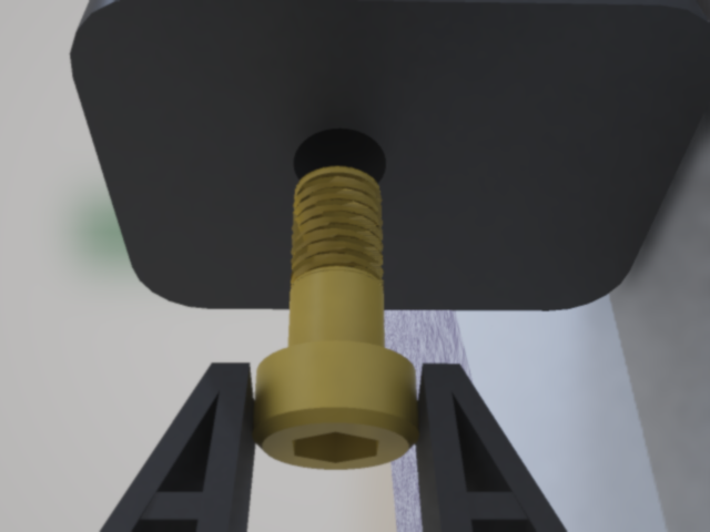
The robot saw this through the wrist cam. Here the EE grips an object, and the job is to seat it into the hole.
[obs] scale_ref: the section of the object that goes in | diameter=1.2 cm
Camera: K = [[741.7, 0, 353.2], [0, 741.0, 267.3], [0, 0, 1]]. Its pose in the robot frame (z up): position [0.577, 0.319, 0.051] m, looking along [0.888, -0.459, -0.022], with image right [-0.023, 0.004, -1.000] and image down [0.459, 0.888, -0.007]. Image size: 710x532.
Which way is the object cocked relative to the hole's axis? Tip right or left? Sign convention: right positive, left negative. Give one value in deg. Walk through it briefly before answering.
Tip at (337,192)
30 mm back along its center line: (336,400)
If it were straight, that would be at (336,381)
The difference has a component of 0.4 px left
At about 8.92 px/mm, that's 0.4 / 8.92 = 0.0 mm
Its back end leans asin(0.0 / 30) = 0° that way
=> 0

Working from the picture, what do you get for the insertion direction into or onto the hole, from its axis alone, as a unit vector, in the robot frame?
[0.23, -0.97, 0.00]

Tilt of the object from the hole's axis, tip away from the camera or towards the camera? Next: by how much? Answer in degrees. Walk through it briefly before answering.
If it were straight, the object would be seen about 43° from end-on
It's seen about 52° from end-on
Its back end leans 52 - 43 = 9° away from the camera, so its tip points towards the camera
=> towards, 9°

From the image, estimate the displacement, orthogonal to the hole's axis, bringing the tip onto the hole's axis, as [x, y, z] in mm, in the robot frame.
[0.0, 0.0, -0.3]
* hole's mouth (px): (339,165)
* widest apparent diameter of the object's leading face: 84 px
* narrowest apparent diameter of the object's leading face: 52 px
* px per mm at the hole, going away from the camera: 5.4
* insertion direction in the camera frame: [-0.01, -0.76, 0.65]
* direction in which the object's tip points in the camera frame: [0.00, -0.85, 0.53]
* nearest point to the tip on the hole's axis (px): (339,191)
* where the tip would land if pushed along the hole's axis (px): (338,165)
